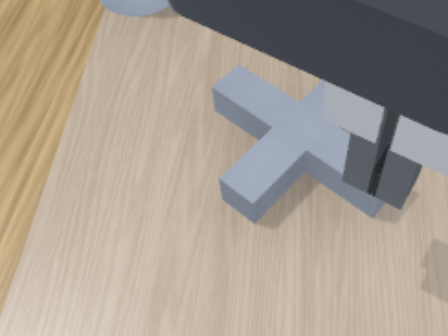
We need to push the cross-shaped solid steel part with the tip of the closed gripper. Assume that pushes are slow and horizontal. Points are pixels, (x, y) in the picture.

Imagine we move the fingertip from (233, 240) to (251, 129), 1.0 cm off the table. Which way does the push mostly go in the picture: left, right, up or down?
up

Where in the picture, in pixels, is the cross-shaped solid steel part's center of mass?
(302, 137)

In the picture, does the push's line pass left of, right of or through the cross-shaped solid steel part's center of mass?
Left of it

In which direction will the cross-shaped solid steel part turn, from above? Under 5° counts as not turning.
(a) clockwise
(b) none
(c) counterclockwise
a
